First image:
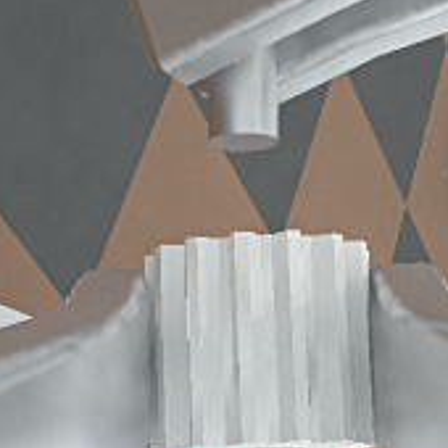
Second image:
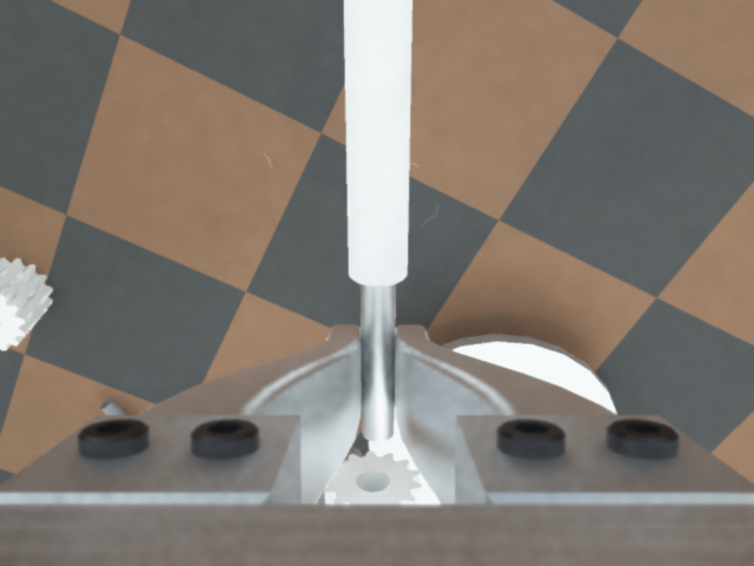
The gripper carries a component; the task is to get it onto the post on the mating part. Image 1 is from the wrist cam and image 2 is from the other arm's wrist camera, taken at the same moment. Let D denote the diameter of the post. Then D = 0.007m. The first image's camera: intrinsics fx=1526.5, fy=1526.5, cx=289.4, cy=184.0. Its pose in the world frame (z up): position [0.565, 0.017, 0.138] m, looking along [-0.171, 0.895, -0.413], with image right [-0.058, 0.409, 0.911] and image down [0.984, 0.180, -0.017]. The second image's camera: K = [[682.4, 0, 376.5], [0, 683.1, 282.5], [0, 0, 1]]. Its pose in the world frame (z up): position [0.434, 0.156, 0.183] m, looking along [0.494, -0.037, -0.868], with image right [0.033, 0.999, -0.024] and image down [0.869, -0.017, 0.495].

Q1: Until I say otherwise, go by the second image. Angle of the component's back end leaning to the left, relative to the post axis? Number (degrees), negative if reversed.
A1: -0.5

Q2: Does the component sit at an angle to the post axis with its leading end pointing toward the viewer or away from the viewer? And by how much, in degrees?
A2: 1.2° away

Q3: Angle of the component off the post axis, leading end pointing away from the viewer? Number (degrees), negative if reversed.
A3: +1.2

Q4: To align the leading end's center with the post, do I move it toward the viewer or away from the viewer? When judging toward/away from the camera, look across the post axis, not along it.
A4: Away

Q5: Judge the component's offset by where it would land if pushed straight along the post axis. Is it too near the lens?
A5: Yes

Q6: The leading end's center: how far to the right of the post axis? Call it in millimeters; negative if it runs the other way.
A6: -1.1

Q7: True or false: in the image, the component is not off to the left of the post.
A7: False
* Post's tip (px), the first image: [243, 142]
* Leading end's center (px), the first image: [257, 254]
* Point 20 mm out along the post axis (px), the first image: [247, 342]
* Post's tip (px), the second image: [378, 432]
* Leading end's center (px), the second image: [372, 480]
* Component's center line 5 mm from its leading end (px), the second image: [373, 499]
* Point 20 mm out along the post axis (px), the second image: [378, 504]
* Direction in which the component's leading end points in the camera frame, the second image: [-0.01, -0.92, -0.38]
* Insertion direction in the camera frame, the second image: [0.00, -0.92, -0.40]
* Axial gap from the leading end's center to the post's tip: 11.7 mm
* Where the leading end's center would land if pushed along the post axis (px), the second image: [372, 436]
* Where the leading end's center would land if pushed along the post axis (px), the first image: [254, 137]
